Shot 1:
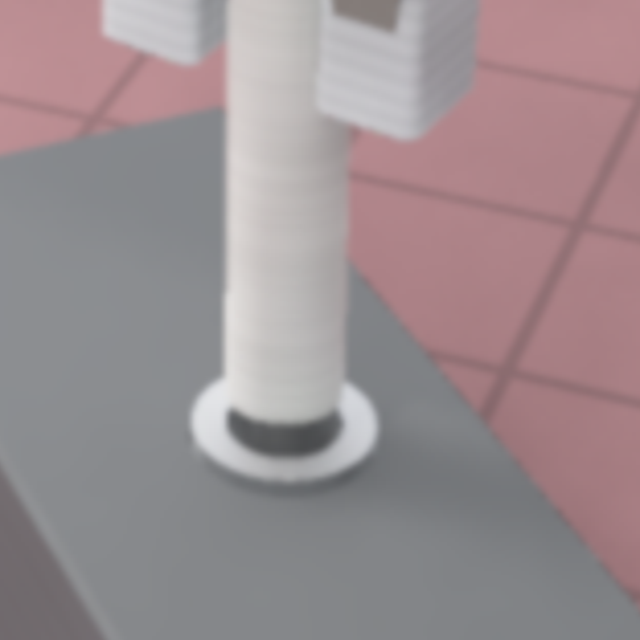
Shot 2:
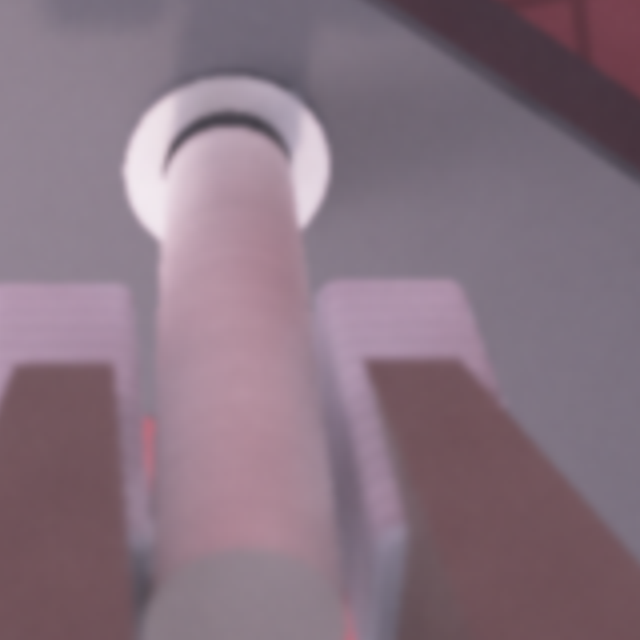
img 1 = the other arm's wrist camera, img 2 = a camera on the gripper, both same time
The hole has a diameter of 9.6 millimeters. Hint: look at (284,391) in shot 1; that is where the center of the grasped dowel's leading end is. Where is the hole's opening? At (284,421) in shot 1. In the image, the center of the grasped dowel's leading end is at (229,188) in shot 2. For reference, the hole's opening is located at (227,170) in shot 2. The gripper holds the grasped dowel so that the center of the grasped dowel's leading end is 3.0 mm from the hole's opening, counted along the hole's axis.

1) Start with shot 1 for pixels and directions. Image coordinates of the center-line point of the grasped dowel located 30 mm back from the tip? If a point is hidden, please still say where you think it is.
(290,56)
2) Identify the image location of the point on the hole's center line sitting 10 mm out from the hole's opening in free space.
(288,322)
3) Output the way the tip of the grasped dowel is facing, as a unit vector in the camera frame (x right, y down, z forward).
[0.02, 0.89, 0.45]
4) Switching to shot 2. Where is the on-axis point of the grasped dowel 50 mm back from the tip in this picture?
(243,564)
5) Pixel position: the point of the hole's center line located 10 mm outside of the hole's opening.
(239,233)
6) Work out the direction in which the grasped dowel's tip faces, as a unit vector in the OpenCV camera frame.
[0.06, -0.36, 0.93]
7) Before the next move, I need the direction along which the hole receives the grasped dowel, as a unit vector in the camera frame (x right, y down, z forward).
[-0.01, -0.43, 0.90]
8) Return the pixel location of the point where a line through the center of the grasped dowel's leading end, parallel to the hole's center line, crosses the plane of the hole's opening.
(226,170)
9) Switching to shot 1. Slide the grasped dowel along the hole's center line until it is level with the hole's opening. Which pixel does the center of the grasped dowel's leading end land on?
(283,421)
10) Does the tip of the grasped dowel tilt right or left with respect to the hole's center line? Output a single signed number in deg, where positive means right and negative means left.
1
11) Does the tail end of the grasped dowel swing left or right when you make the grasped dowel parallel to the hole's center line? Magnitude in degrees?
right, 1°
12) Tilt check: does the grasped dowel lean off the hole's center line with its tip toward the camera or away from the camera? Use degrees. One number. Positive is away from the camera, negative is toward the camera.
-6
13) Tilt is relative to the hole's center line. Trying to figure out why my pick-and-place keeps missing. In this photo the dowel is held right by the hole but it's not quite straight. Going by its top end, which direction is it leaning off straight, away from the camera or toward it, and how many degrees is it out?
Away from the camera, 6°
